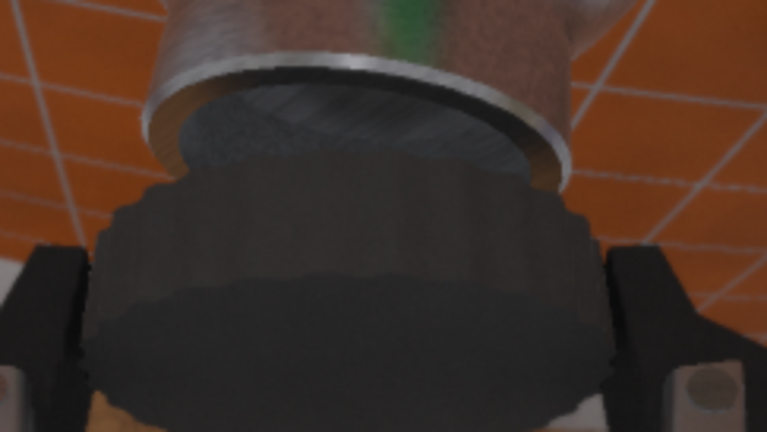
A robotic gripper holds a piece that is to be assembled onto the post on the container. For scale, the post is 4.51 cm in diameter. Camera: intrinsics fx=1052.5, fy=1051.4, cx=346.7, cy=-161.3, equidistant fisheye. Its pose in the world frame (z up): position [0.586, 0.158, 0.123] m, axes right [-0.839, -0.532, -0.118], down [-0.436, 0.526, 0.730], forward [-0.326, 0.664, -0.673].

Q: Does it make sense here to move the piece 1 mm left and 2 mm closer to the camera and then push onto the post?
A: No. Swing the piece's back end 6° left and 8° farther from the camera, pivoting on its leading end. Then make that move, and push it straight on.

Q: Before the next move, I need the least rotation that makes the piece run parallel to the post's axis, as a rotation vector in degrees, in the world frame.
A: [-10, 1, 0]

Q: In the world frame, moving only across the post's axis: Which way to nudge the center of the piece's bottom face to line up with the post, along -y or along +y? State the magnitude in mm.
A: -y, 2 mm

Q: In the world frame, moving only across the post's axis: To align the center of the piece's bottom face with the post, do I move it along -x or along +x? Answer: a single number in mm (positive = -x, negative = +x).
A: -2

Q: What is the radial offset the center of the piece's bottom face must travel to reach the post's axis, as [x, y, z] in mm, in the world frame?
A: [1.9, -1.5, 0.0]

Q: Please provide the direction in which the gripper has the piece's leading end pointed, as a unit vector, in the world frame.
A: [0.02, 0.18, -0.98]

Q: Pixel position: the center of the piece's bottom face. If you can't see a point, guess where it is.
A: [347, 285]

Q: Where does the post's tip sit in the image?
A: [352, 171]

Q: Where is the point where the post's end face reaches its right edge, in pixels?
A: [557, 192]

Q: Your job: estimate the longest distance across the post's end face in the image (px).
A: 417 px

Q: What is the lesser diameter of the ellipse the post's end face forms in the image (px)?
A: 173 px

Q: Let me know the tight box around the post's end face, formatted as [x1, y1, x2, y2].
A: [148, 67, 561, 246]

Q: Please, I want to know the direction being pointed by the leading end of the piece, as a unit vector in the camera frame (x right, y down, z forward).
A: [0.00, -0.63, 0.77]

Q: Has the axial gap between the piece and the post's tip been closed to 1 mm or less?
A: No

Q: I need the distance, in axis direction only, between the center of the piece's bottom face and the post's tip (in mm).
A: 12 mm

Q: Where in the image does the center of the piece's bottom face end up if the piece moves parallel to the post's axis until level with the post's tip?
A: [360, 181]
